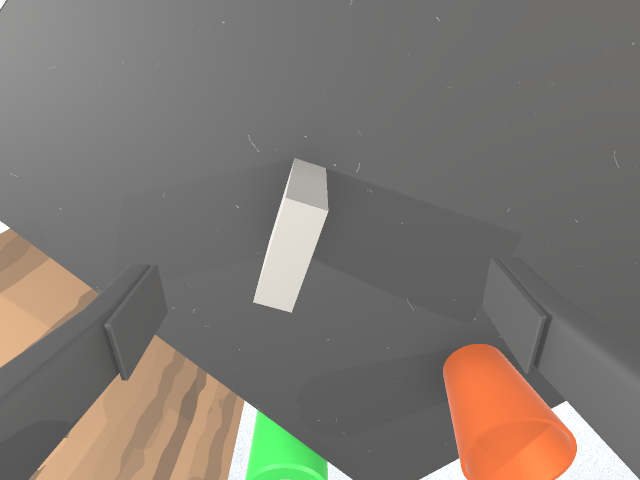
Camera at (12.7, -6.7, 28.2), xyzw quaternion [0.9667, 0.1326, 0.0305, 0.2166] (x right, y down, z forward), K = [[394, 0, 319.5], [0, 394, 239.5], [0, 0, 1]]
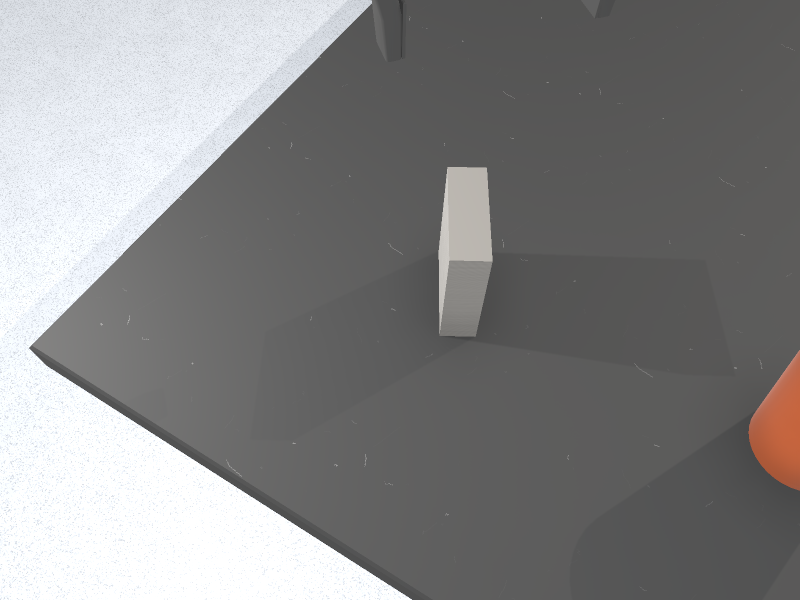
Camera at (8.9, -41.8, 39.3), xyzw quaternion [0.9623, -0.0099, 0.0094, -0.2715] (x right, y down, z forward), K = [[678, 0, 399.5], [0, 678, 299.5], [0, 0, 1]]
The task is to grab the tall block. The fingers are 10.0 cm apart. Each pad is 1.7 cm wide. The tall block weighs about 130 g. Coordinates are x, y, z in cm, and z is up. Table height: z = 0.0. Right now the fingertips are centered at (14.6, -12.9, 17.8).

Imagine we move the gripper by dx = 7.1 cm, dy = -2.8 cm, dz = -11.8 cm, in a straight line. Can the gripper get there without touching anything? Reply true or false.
false

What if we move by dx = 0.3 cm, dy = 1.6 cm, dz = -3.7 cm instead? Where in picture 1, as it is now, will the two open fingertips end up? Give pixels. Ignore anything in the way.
(210, 205) and (474, 199)

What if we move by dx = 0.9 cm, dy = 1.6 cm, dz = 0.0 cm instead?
(198, 250) and (537, 243)

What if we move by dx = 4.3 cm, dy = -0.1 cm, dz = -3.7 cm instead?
(300, 266) and (545, 261)

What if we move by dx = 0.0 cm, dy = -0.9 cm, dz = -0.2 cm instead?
(162, 309) and (470, 303)

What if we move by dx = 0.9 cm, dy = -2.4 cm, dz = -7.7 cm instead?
(230, 249) and (424, 245)
